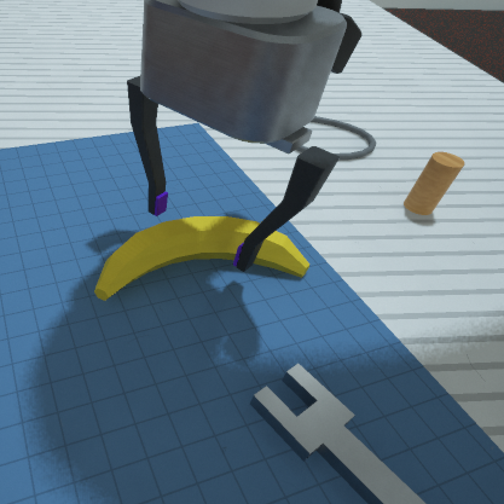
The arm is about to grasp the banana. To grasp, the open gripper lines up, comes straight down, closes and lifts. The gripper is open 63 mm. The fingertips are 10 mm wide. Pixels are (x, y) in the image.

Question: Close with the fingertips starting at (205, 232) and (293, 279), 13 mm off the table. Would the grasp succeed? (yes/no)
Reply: no
